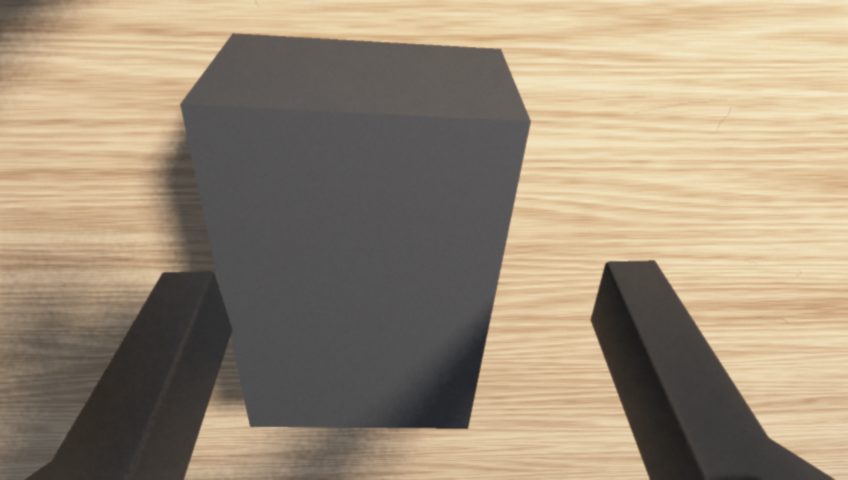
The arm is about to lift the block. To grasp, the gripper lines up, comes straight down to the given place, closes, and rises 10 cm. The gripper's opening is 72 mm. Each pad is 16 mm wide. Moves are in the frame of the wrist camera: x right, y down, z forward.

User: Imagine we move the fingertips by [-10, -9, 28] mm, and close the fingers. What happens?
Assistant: It's held firmly, and lifts cleanly.

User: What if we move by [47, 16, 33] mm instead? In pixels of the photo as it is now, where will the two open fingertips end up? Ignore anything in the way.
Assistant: [458, 350] and [741, 342]

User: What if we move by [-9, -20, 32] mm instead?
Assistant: [236, 205] and [523, 199]

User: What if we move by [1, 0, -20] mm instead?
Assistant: [185, 317] and [643, 304]

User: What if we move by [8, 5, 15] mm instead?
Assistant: [284, 317] and [610, 308]
